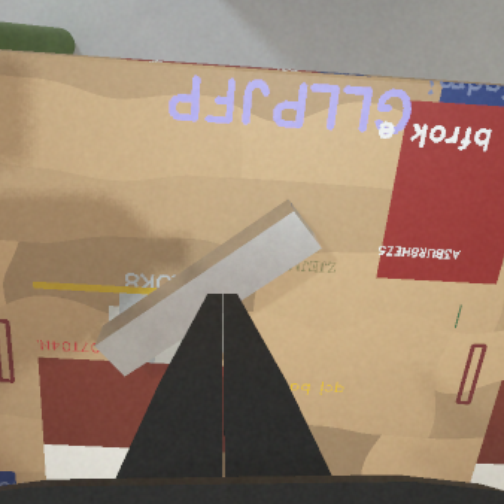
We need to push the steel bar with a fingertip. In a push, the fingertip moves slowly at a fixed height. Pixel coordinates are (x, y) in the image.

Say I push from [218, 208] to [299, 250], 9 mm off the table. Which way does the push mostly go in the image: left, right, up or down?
right

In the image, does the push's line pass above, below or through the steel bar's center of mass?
Above it

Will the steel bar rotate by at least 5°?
Yes.
